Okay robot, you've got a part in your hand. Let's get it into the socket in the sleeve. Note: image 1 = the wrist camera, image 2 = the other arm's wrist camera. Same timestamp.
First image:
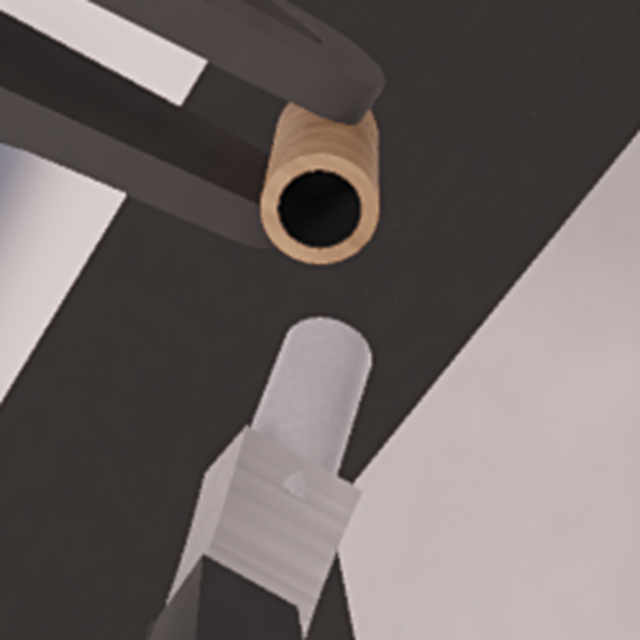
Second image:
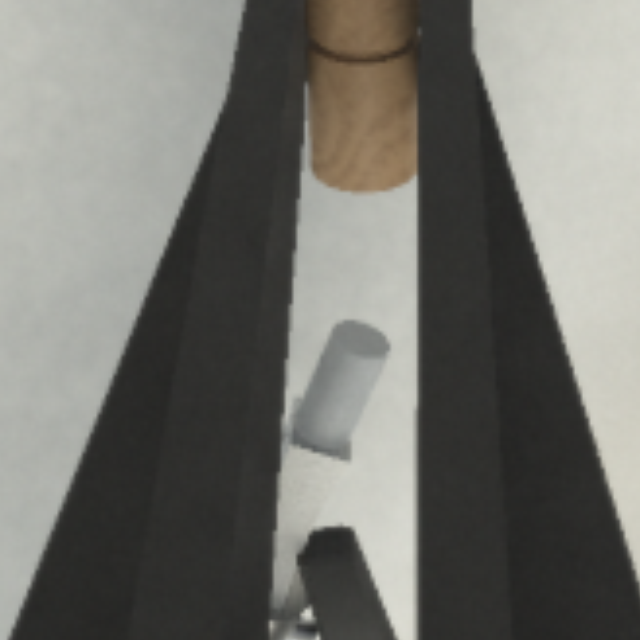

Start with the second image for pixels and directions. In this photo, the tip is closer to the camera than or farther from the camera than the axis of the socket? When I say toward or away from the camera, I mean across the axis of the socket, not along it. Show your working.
The second image: tip at [362, 338], socket at [365, 164]
The first image: tip at [329, 349], socket at [319, 209]
Let g be the gap along the axis, d the offset away from the second image's camera, and s the offset to the right in the second image
s ≈ -0.8 mm
In the second image it looks 20.2 mm out along the axis: 0.85 g - 0.52 d = 20.2
In the first image it looks 1.9 mm across the axis (right is positive): 0.88 d + 0.47 s = 1.9
Solving: g = 25.3 mm, d = 2.6 mm
Answer: Farther
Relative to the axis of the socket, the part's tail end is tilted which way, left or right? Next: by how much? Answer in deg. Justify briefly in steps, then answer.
Tip at [362, 338]
30 mm back along its center line: [280, 522]
If it were straight, that would be at [367, 528]
The difference has a component of 86.3 px left
At about 8.13 px/mm, that's 86.3 / 8.13 = 10.6 mm
Its tail end leans asin(10.6 / 30) = 21° that way, so its tip points right
Answer: Left, 21°
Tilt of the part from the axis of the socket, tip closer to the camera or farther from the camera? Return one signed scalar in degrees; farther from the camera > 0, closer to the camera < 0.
1
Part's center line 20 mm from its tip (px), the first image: [259, 547]
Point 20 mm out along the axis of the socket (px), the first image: [310, 298]
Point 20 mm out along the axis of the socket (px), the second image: [368, 315]
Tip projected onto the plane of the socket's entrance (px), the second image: [357, 151]
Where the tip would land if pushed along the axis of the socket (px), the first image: [336, 228]
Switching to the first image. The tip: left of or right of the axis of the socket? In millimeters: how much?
Right, 1.8 mm
